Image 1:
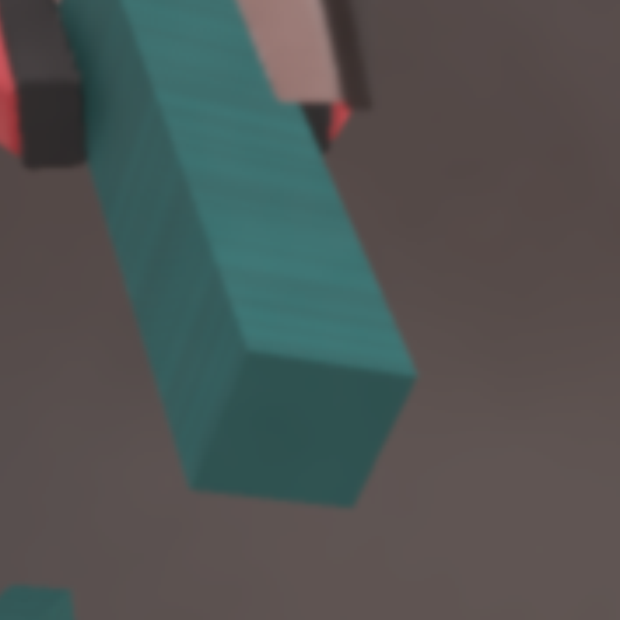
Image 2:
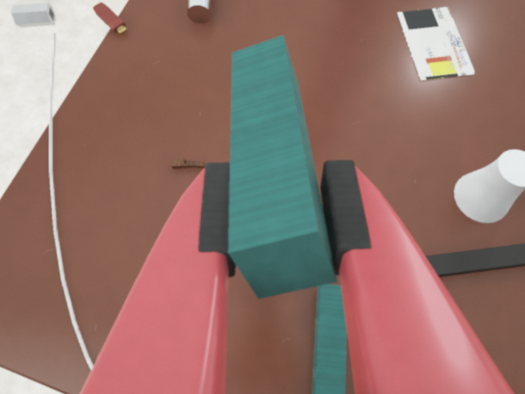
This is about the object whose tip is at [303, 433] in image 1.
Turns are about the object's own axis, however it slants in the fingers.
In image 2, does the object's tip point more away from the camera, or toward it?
away
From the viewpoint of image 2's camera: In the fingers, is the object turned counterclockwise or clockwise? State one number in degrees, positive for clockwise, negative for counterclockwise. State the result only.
-18
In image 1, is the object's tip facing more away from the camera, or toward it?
toward
